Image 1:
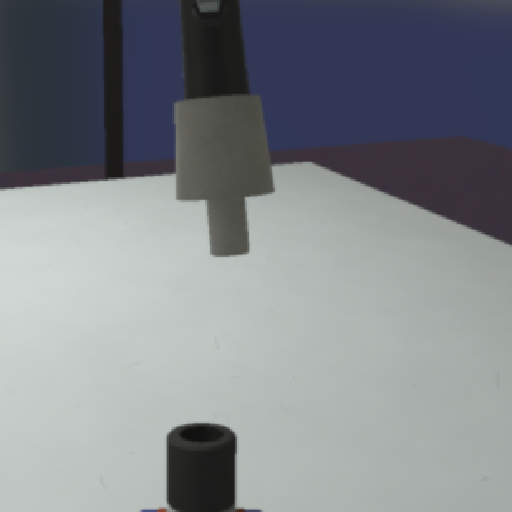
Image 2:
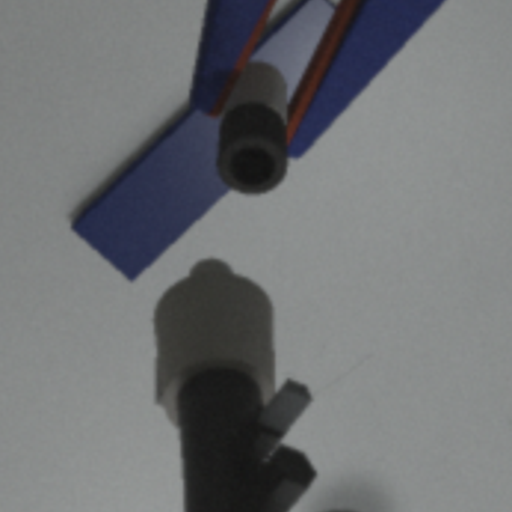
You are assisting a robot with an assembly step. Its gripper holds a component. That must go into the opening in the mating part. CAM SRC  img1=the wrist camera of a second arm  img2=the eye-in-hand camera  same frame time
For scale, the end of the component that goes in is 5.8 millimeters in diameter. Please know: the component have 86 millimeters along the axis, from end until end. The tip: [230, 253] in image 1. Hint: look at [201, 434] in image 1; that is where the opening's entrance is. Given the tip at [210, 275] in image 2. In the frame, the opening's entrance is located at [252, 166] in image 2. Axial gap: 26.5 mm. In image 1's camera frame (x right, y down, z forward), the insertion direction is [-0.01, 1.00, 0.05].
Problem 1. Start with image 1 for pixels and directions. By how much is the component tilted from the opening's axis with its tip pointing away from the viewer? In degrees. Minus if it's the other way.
+1.3
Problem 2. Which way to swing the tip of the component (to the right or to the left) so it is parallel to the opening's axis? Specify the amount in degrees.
Left, 5.1 degrees
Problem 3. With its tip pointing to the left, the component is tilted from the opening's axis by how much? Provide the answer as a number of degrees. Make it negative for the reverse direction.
-5.1
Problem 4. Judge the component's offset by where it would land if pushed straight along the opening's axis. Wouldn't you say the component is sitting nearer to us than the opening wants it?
No
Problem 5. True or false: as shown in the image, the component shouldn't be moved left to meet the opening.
False
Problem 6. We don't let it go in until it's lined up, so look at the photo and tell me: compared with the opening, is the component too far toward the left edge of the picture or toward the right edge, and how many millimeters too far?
Toward the right edge, 4.1 mm
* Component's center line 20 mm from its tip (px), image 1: [219, 118]
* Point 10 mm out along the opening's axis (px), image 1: [201, 367]
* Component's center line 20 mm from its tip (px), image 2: [218, 383]
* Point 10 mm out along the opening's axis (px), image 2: [250, 204]
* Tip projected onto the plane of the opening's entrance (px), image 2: [219, 165]
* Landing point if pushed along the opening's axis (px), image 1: [229, 428]
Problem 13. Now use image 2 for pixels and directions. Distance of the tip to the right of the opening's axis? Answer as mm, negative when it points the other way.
-4.7
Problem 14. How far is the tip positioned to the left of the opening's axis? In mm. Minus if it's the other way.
+4.7
